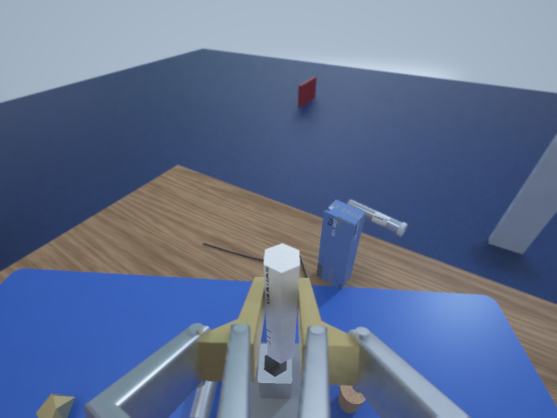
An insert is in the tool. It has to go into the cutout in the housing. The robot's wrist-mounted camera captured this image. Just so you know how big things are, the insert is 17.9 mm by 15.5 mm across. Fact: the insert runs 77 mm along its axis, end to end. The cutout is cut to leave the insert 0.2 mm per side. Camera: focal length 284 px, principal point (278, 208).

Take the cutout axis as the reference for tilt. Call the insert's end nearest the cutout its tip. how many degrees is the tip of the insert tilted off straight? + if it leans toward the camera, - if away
+4°

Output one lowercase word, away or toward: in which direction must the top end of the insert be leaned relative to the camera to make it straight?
toward

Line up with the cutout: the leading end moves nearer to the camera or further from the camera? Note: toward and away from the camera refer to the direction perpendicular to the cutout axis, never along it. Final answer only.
further

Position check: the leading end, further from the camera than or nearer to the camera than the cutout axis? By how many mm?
nearer, 8.1 mm

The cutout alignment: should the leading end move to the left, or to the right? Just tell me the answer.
left

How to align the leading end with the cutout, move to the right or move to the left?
left
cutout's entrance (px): (275, 362)
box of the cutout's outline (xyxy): [263, 350, 286, 376]
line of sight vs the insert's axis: 28 deg
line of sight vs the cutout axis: 22 deg
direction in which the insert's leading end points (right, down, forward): [0.00, 0.81, 0.59]
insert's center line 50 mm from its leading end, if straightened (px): (280, 301)
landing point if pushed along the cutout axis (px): (281, 375)
